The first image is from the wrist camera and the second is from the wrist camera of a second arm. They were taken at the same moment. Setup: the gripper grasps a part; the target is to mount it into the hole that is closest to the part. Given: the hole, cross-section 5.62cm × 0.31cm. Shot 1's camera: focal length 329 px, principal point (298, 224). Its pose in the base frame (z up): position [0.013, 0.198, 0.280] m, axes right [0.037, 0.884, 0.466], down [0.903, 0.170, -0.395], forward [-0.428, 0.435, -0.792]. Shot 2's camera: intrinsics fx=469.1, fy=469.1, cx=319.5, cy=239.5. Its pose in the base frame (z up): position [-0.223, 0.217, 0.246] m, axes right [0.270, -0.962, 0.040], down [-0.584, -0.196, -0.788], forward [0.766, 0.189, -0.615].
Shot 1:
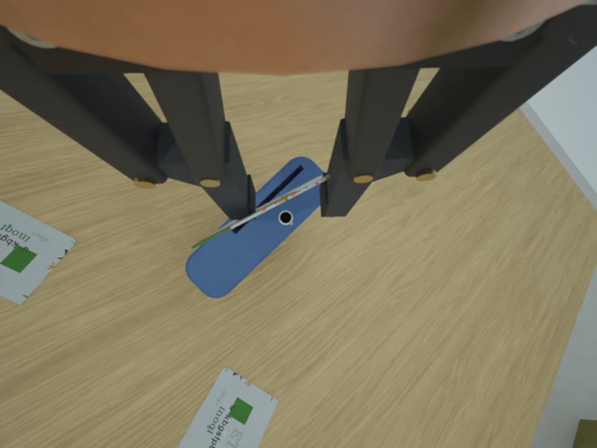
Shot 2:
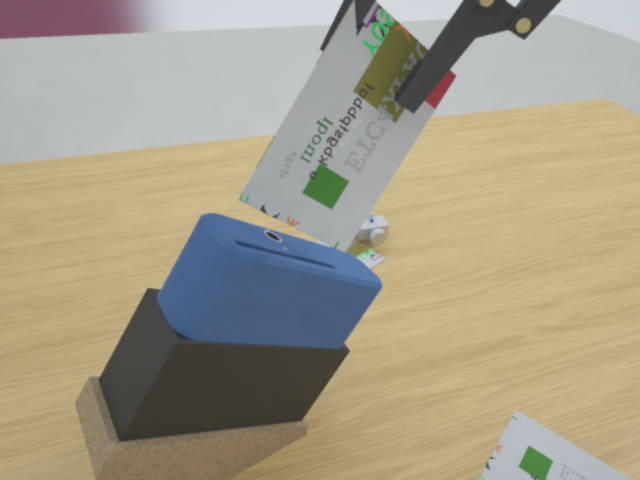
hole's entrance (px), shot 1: (268, 199)
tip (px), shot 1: (275, 199)
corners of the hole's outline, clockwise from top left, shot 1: (231, 230), (300, 164), (304, 168), (235, 234)
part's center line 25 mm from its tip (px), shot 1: (274, 201)
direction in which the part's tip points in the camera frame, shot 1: [-0.06, -0.10, 0.99]
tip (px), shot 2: (294, 228)
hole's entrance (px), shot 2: (290, 255)
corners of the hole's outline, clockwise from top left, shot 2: (234, 239), (332, 264), (336, 268), (238, 244)
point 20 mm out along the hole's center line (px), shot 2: (315, 214)
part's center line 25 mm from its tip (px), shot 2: (327, 174)
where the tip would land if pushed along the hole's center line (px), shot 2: (281, 249)
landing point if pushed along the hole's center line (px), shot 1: (275, 200)
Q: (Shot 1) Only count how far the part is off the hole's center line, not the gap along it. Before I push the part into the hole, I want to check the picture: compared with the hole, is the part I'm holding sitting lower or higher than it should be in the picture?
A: lower
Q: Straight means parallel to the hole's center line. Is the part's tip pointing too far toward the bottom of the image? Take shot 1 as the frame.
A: No
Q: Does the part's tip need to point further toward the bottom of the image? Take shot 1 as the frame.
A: Yes
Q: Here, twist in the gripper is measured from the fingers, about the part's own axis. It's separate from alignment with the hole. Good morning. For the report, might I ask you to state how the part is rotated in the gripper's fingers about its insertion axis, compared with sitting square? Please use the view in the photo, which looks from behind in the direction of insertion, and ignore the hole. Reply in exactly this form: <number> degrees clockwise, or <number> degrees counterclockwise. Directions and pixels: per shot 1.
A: 26 degrees counterclockwise
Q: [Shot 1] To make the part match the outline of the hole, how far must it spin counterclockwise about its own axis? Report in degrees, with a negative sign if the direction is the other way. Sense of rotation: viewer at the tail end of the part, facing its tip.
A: 16
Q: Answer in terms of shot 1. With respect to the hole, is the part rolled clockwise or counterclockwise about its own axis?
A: clockwise
